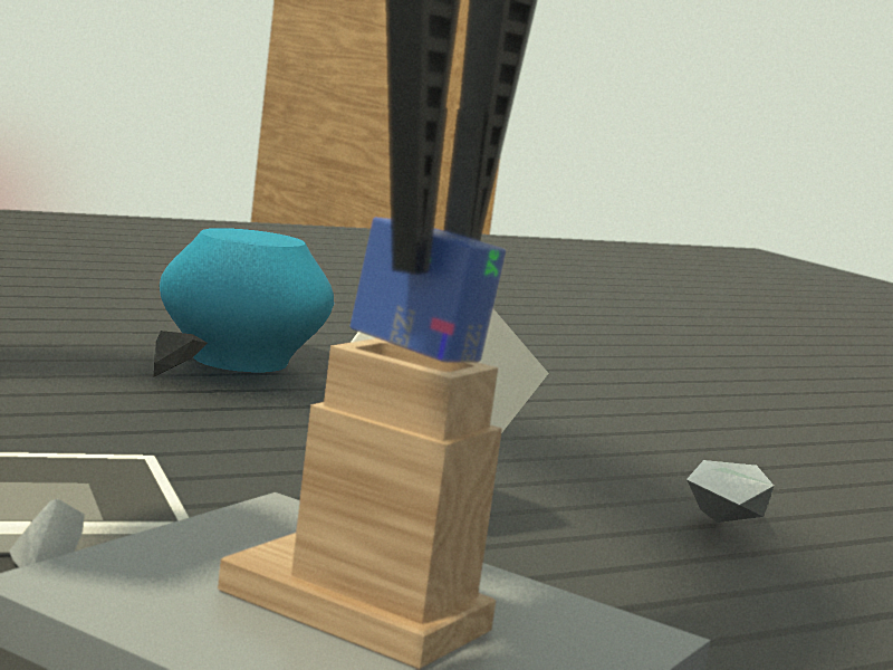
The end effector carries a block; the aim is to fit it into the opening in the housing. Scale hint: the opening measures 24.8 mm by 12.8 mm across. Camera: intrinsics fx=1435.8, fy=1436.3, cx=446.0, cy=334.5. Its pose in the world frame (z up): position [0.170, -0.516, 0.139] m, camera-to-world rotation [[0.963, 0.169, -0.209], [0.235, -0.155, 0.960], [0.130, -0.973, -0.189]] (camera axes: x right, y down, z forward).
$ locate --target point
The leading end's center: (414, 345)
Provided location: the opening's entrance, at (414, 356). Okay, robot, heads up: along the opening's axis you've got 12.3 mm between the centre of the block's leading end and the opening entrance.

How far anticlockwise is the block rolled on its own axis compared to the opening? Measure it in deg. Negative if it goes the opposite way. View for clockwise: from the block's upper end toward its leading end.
-6

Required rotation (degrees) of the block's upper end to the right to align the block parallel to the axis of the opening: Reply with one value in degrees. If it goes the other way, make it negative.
-5

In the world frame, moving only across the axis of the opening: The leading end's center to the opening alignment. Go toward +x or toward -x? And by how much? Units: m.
0.0108 m -x

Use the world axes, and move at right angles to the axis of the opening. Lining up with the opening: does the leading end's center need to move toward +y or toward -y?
+y

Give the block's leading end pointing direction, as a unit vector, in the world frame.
[-0.08, -0.05, -1.00]

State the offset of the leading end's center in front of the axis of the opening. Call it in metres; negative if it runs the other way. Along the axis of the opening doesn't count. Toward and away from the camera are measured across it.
0.0479

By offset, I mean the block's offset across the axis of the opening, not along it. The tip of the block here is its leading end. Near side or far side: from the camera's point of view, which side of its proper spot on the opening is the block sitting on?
Near side

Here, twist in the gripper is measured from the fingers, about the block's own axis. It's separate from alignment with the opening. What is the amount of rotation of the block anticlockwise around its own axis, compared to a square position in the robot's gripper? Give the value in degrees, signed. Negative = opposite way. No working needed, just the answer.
-11

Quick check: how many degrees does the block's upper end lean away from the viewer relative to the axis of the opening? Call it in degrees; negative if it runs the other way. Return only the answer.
2

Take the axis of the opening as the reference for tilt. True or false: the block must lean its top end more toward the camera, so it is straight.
True

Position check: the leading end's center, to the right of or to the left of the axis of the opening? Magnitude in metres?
0.0003 m left

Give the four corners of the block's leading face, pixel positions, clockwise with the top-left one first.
(346, 327), (386, 328), (483, 362), (445, 363)

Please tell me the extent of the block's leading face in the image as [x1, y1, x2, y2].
[346, 327, 483, 363]

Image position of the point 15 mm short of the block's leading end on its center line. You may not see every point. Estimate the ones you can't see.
(431, 266)

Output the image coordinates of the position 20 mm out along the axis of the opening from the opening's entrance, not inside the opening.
(426, 267)

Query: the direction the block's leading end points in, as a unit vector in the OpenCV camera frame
[-0.22, 0.96, 0.15]

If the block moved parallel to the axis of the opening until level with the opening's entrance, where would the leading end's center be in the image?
(406, 409)
